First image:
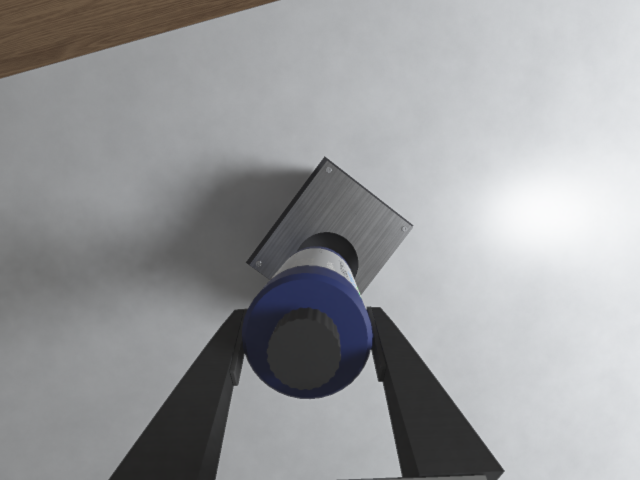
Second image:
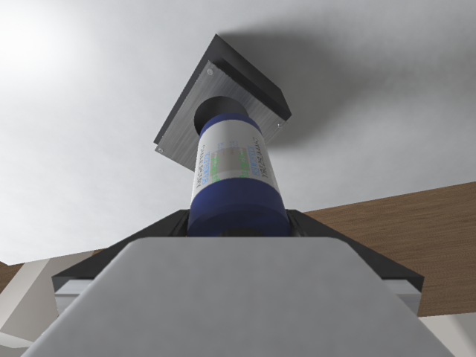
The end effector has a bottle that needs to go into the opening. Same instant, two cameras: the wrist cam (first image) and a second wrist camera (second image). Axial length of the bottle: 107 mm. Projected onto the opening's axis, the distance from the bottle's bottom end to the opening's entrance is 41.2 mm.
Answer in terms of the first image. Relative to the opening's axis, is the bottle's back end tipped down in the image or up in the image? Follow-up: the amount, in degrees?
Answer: Down, 0.2 deg

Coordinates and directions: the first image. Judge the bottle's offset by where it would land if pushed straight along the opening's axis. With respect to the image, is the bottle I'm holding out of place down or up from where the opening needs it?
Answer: down

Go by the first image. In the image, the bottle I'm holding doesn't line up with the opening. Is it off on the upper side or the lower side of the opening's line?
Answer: lower

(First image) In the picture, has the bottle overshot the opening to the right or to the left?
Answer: It has overshot to the left.

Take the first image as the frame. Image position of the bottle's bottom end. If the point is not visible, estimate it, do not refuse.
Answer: (316, 281)

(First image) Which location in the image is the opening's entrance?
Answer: (326, 264)

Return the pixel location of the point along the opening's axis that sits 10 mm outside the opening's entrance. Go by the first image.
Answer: (327, 266)

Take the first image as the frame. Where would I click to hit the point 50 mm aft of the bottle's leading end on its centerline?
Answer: (312, 303)

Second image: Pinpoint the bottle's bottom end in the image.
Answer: (231, 141)

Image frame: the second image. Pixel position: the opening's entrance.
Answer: (221, 124)

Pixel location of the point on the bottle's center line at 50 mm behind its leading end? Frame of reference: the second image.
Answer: (234, 181)

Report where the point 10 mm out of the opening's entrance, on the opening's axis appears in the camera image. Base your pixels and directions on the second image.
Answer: (221, 129)

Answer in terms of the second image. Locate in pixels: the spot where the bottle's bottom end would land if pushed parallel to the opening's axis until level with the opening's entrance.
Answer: (232, 119)

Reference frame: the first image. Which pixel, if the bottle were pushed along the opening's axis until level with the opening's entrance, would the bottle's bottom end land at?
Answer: (314, 270)
